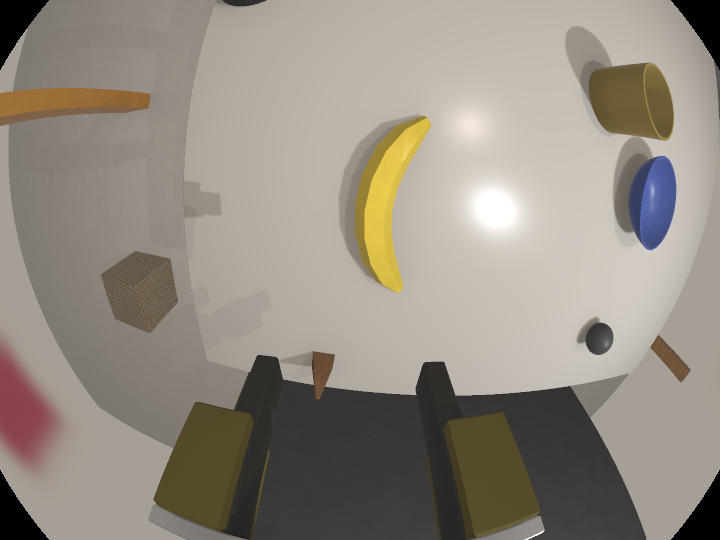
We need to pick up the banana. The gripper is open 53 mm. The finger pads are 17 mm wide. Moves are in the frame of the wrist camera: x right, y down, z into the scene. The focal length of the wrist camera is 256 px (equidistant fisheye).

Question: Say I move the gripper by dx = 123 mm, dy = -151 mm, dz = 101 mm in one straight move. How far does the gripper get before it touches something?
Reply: All the way

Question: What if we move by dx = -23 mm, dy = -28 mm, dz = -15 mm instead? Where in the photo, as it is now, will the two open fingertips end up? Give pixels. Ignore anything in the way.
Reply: (205, 303) and (360, 314)

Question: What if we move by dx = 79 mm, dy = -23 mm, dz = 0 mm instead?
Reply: (485, 311) and (572, 307)

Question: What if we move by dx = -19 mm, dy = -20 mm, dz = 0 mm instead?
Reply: (234, 317) and (370, 326)

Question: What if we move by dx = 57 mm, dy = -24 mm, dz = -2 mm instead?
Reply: (435, 312) and (545, 310)

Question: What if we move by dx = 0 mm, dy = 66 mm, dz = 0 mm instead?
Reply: (297, 486) and (406, 488)

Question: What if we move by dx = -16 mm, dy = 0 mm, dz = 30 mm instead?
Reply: (268, 346) and (372, 353)

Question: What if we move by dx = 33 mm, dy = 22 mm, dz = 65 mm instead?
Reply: (363, 365) and (442, 363)

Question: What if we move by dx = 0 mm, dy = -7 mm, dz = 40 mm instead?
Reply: (303, 330) and (402, 333)
